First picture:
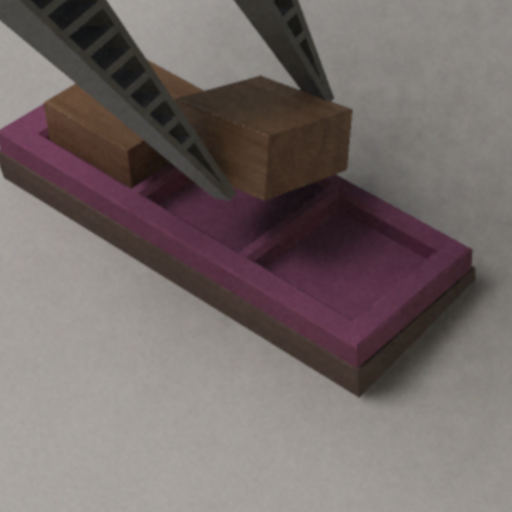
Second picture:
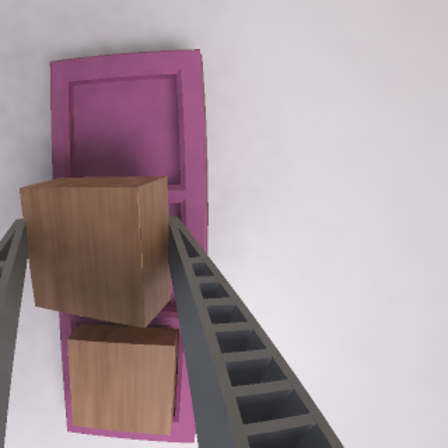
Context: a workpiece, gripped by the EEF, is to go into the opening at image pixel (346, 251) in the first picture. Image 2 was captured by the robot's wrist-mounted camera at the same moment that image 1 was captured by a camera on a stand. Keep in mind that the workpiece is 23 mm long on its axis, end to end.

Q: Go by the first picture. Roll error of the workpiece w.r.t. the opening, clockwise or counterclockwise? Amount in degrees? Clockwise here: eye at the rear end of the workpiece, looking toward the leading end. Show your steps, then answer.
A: Across its leading end, its midline runs from (215, 147) to (307, 185)
Matched to the opening, that would run from (215, 147) to (306, 185)
So it's rolled about 0°
Answer: 0°
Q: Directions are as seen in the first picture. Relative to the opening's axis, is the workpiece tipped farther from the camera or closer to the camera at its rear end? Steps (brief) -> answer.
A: Leading end at (260, 166)
20 mm back along its center line: (263, 112)
If it were straight, that would be at (257, 120)
The difference has a component of 10.9 px farther from the camera
At about 1.8 px/mm, that's 10.9 / 1.8 = 6.1 mm
Its rear end leans asin(6.1 / 20) = 18° that way, so its leading end points closer to the camera
Answer: Farther
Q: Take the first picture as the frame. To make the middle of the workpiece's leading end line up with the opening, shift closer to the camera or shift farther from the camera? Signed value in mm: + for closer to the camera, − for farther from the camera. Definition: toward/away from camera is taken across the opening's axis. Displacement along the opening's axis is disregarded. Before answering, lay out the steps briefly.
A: The first picture: leading end at (260, 166), opening at (346, 251)
The second picture: leading end at (113, 236), opening at (122, 129)
Let g be the gap along the axis, d the offset away from the first picture's camera, and s the offset to the right in the first picture
s ≈ -28.5 mm
In the first picture it looks 30.1 mm out along the axis: 0.73 g + 0.68 d + 0.03 s = 30.1
In the second picture it looks 32.4 mm across the axis (down is positive): 0.99 d - 0.16 s = 32.4
Solving: g = 16.2 mm, d = 28.1 mm
Answer: 28.1
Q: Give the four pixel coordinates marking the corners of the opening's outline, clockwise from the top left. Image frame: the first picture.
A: (253, 257), (339, 192), (437, 246), (353, 316)
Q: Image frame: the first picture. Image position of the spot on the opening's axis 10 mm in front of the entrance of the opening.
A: (346, 230)
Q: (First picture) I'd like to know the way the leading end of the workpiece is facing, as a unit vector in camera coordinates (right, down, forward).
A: [-0.13, 0.90, 0.40]
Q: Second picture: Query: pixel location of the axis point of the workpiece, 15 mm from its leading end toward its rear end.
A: (92, 248)
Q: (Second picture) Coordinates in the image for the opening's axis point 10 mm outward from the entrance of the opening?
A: (117, 126)
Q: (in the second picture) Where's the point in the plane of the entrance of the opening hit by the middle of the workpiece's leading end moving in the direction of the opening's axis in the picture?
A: (121, 230)
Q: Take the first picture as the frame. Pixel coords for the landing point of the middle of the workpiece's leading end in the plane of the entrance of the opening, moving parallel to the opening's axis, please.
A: (262, 200)
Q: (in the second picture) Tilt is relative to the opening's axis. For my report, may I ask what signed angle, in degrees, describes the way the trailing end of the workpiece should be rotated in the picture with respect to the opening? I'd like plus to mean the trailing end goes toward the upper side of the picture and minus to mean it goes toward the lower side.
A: +8°
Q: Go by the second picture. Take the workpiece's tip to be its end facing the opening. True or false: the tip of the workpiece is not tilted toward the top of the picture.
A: False
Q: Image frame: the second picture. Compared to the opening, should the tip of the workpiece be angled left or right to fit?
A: Left.
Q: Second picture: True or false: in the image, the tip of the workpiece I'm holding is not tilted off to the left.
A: True
